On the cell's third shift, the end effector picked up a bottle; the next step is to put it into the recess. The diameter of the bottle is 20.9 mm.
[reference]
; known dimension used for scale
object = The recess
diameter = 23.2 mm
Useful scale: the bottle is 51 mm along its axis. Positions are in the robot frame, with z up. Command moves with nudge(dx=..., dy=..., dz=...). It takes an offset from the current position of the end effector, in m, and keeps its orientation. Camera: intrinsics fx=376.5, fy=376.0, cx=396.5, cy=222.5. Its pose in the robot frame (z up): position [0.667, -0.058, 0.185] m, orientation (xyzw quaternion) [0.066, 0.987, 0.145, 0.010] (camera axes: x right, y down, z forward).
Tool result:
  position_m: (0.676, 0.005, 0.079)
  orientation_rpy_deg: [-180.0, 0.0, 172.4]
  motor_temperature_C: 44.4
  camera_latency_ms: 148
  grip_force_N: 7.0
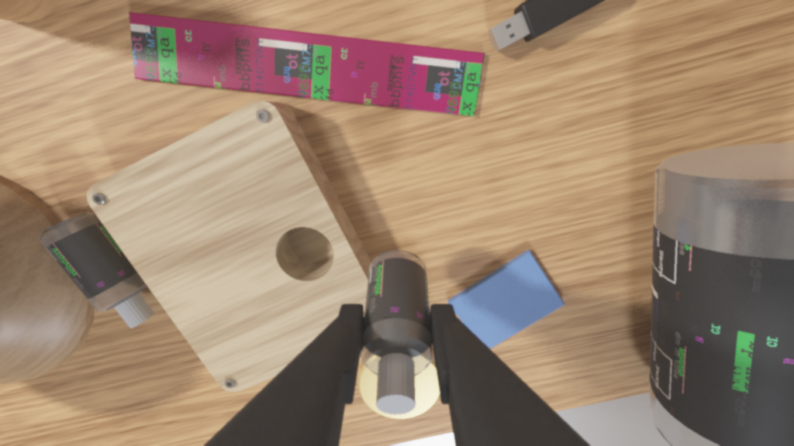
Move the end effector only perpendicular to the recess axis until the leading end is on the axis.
nudge(dx=0.037, dy=-0.005, dz=0.000)
